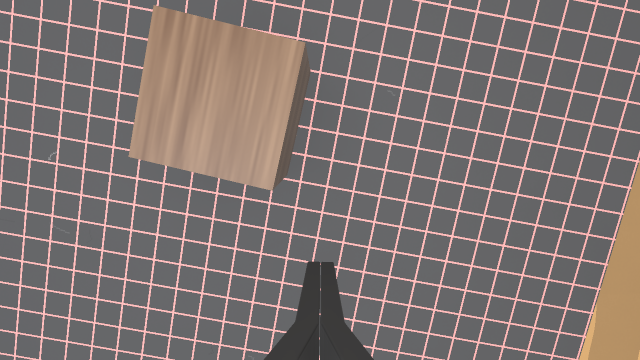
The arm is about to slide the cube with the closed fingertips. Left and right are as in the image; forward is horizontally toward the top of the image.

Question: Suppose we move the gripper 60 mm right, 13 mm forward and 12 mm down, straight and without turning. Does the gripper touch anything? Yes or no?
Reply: No

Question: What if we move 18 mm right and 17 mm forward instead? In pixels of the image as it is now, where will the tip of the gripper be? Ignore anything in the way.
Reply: (372, 238)

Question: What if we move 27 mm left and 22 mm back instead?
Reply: (243, 343)

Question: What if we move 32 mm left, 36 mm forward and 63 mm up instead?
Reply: (96, 237)
